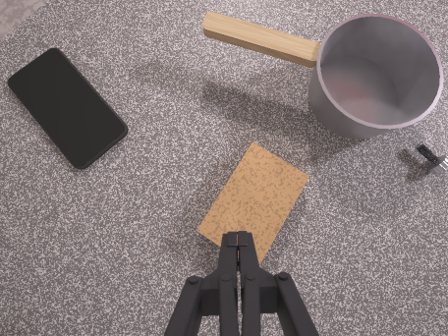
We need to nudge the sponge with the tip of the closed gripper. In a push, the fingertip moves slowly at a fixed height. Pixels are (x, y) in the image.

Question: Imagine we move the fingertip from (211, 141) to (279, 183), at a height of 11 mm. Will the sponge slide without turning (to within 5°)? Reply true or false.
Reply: false
